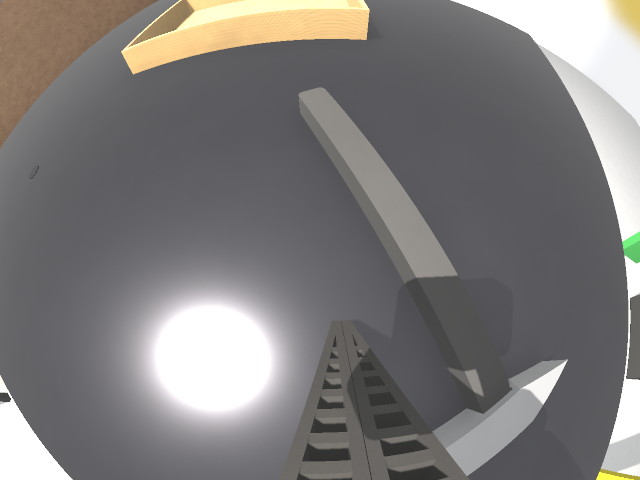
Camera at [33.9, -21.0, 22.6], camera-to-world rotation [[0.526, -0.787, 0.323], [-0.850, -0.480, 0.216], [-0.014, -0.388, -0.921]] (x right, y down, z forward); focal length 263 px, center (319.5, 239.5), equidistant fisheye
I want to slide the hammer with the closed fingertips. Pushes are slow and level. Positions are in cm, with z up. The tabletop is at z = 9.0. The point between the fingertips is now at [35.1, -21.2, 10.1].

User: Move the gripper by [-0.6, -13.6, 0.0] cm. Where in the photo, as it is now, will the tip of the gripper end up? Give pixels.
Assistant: [531, 431]

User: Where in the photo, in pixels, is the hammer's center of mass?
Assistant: [484, 393]

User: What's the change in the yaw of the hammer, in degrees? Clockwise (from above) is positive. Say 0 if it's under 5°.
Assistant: -31
